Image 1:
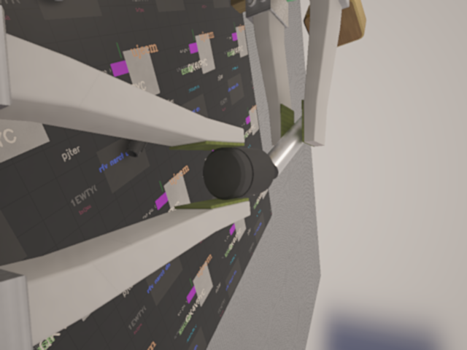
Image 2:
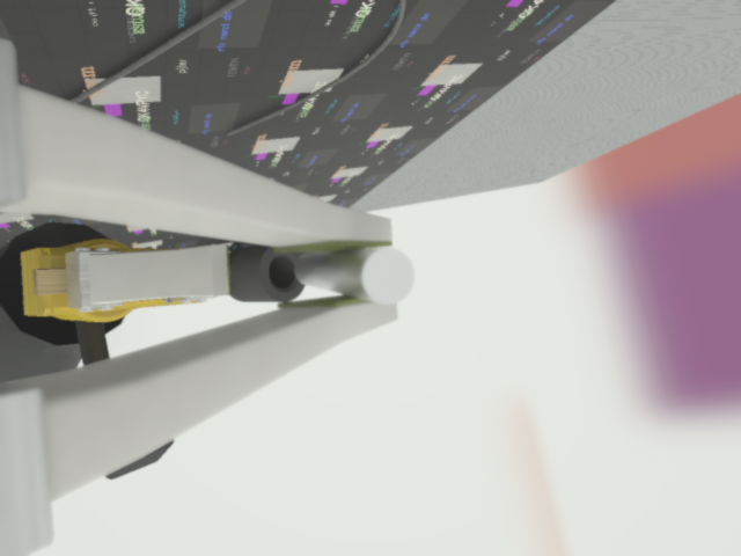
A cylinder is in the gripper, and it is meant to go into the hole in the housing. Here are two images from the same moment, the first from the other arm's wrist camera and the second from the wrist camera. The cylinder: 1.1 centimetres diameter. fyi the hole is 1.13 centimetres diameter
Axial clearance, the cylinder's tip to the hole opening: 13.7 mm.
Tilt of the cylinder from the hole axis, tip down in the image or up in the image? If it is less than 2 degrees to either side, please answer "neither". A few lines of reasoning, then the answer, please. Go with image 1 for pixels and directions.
Tip at (268, 170)
30 mm back along its center line: (291, 141)
If it were straight, that would be at (293, 167)
The difference has a component of 25.8 px up in the image
At about 1.82 px/mm, that's 25.8 / 1.82 = 14.2 mm
Its tail end leans asin(14.2 / 30) = 28° that way, so its tip points down in the image
So: Down

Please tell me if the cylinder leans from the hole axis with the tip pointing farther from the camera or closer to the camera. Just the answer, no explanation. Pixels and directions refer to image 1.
Farther
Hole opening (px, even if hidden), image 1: (254, 171)
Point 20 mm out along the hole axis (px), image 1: (274, 169)
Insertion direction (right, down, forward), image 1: [-0.57, 0.05, -0.82]
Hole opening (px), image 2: (284, 272)
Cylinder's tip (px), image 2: (311, 268)
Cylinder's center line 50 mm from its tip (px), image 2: (362, 273)
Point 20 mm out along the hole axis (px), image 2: (325, 269)
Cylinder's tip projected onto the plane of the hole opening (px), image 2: (284, 270)
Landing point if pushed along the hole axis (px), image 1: (253, 171)
